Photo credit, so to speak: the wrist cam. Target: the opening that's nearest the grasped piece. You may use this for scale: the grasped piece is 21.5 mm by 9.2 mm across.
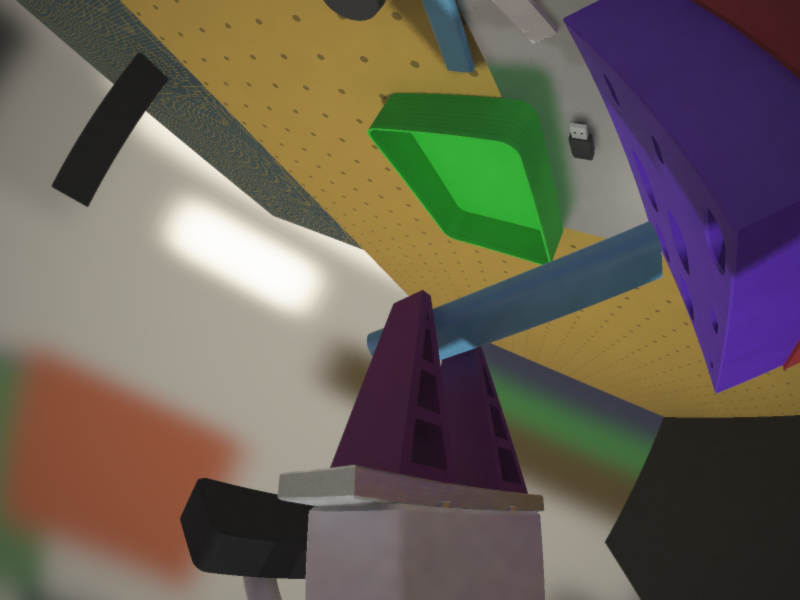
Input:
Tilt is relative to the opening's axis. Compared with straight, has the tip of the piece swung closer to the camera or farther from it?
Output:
farther
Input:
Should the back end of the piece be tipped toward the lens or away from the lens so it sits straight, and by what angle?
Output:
Away from the lens, 8°
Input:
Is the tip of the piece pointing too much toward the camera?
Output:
No
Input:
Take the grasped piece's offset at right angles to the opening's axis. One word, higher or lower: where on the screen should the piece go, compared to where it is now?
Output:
lower
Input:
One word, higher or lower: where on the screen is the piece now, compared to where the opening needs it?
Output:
higher
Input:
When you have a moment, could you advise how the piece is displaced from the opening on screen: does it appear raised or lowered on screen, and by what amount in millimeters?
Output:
Raised, 5 mm
